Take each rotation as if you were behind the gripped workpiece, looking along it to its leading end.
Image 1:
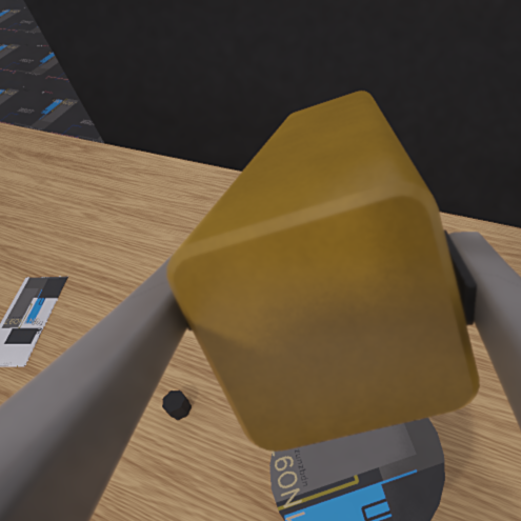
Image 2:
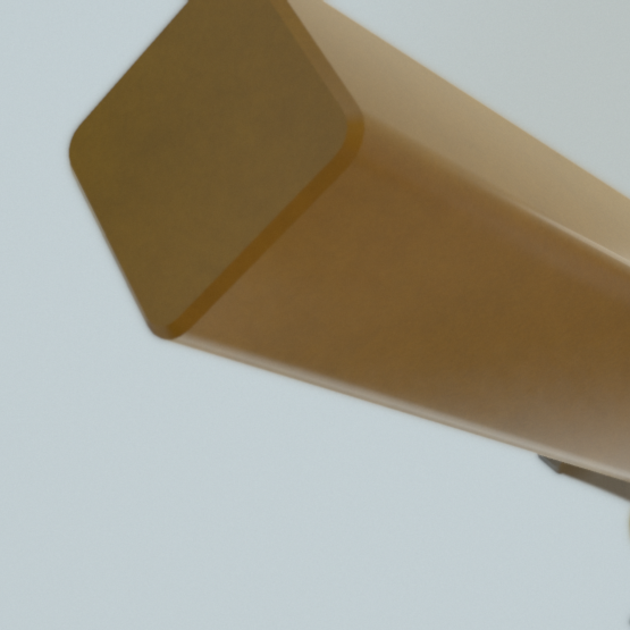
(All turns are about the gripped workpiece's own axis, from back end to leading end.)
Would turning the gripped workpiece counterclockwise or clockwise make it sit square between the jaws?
clockwise

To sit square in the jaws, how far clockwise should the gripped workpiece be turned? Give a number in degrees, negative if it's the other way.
16

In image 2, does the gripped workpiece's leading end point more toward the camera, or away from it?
toward
